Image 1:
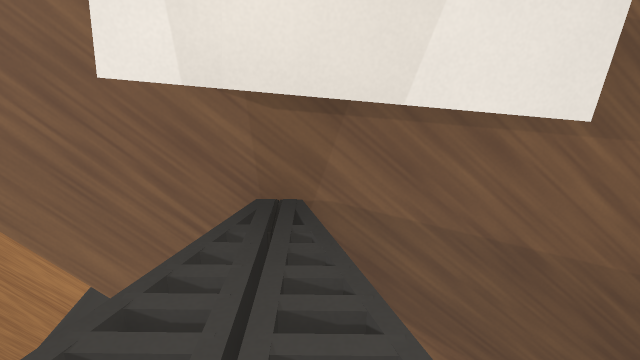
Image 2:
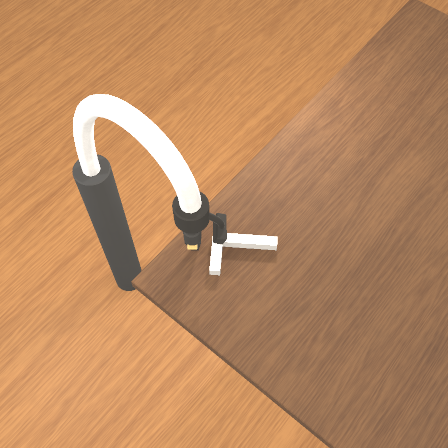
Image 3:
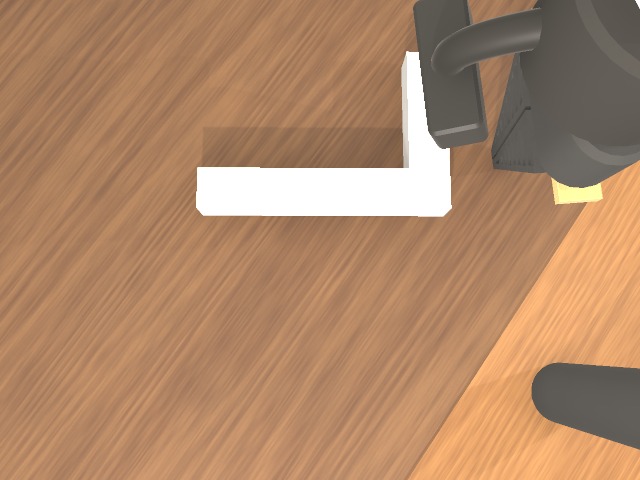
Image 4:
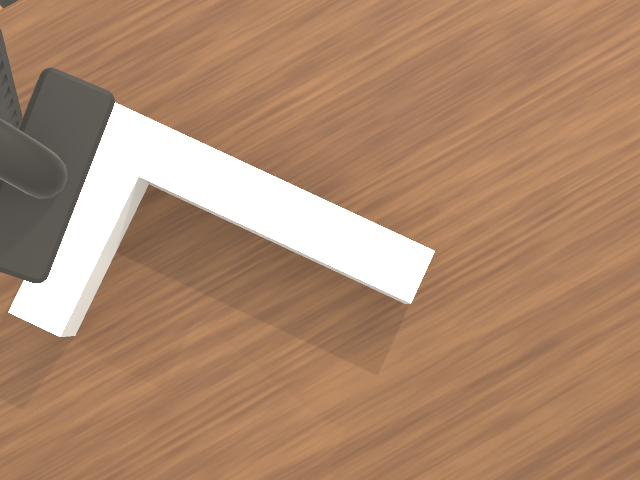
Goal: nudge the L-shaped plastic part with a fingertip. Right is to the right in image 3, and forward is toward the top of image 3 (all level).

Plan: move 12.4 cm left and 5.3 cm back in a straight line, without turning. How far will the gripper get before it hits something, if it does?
About 3.0 cm
